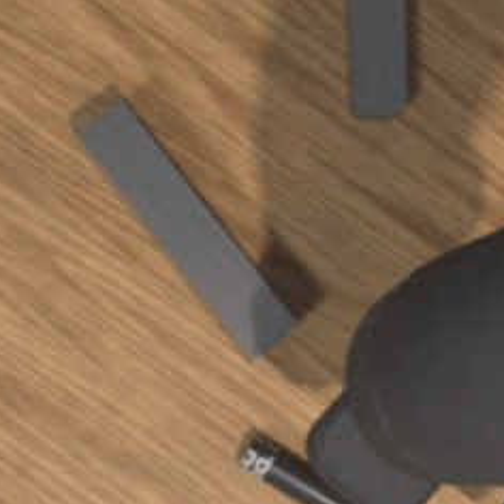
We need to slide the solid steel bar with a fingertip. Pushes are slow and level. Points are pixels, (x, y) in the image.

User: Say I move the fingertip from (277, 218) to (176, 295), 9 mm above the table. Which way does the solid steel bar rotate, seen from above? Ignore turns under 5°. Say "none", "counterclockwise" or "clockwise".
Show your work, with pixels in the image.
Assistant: In the image, it goes mostly left.
The center of mass is at (185, 233).
The push's line passes below the center of mass.
Pushing left, below the center of mass, turns it clockwise.
Answer: clockwise
